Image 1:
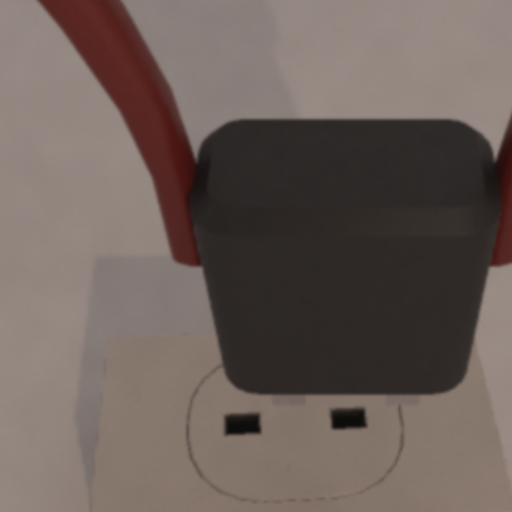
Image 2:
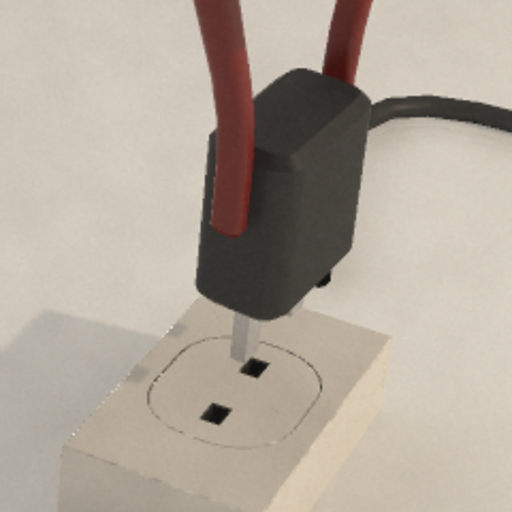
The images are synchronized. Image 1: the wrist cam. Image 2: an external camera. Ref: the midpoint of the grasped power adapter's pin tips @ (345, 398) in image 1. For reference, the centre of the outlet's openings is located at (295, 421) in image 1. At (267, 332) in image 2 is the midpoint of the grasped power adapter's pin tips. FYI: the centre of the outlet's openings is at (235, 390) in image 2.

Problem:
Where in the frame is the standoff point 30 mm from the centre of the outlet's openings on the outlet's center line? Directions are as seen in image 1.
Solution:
(297, 332)
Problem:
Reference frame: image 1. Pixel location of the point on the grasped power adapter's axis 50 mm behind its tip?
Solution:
(345, 216)
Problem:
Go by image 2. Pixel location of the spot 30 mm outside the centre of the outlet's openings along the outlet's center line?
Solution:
(248, 281)
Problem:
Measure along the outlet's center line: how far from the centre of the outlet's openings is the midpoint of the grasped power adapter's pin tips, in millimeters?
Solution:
12 mm
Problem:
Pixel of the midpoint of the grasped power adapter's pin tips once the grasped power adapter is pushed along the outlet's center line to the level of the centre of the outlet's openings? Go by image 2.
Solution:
(261, 374)
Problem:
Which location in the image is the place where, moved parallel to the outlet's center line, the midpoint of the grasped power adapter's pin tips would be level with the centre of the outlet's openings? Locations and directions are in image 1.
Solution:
(342, 429)
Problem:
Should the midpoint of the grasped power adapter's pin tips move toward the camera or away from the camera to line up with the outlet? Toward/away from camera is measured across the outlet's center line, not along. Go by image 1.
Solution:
Away
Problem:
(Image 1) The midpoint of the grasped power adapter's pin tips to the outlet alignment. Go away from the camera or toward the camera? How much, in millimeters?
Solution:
Away, 1 mm
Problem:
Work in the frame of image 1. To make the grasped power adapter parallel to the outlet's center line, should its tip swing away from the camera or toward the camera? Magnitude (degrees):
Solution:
Toward, 1°
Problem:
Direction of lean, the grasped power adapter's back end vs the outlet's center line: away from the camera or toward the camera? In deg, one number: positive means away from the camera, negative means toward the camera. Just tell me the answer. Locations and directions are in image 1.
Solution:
-1
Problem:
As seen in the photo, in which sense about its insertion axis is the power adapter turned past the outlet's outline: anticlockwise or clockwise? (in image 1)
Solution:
clockwise
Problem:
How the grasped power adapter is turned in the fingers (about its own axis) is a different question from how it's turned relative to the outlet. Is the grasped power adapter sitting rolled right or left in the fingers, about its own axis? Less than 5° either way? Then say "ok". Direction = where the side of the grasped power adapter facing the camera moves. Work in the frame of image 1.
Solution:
ok
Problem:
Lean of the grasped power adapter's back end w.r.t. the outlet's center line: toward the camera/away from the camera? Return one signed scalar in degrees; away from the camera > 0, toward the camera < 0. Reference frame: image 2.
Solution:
-3
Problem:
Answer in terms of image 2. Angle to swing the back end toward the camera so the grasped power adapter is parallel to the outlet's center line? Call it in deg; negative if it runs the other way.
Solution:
-3
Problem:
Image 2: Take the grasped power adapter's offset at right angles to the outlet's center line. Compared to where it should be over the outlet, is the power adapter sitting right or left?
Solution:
right
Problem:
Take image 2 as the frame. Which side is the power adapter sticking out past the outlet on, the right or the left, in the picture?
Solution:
right
